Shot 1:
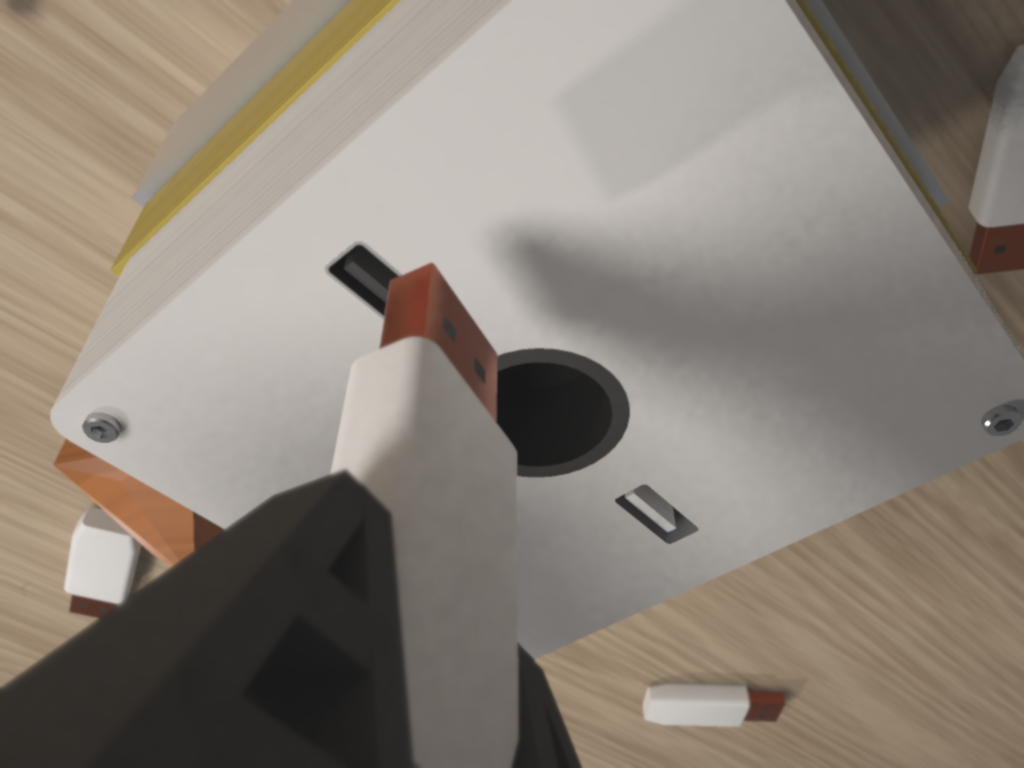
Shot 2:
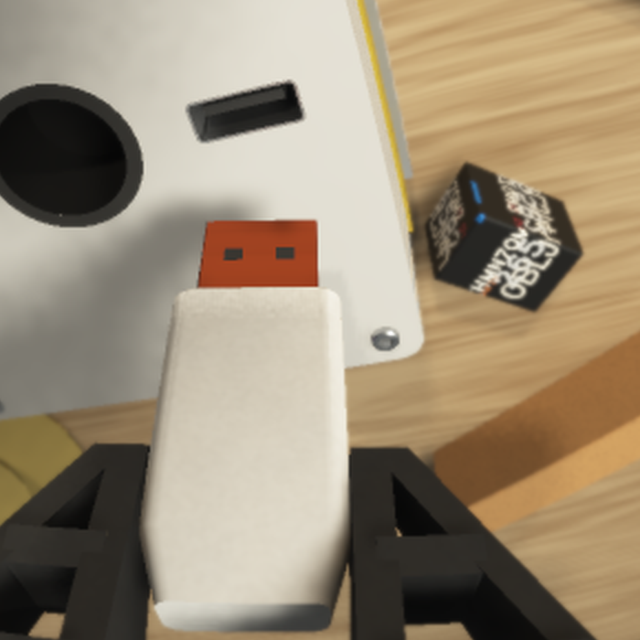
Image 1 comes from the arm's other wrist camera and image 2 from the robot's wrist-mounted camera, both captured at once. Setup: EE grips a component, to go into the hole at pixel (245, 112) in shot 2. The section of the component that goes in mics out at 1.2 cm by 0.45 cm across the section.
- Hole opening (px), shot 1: (387, 293)
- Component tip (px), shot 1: (445, 317)
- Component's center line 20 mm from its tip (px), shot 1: (431, 485)
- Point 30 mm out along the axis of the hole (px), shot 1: (351, 522)
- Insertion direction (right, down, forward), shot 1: [0.00, -0.69, 0.73]
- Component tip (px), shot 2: (262, 234)
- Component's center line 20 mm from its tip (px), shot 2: (254, 376)
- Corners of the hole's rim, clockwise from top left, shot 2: (186, 106), (292, 81), (303, 118), (200, 142)
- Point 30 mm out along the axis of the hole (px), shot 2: (220, 294)
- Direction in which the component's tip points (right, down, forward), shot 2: [-0.02, -0.70, 0.71]
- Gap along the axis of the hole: 11.4 mm
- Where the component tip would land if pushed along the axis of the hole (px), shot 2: (267, 175)
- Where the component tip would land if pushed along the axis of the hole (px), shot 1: (451, 245)
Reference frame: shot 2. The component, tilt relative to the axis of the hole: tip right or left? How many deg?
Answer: 1 deg left
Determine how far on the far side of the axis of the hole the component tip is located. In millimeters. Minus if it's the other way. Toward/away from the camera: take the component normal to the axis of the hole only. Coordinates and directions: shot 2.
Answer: 8.5
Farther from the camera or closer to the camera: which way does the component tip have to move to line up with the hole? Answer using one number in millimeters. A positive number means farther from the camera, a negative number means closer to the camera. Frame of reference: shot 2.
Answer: -8.5
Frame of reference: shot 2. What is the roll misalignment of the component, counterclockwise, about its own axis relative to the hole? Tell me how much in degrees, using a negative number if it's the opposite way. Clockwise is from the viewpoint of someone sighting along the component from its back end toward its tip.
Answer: -14
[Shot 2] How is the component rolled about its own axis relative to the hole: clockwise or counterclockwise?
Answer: Clockwise
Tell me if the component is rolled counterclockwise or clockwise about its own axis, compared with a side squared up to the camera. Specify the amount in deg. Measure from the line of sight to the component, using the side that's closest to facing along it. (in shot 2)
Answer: 6 deg counterclockwise
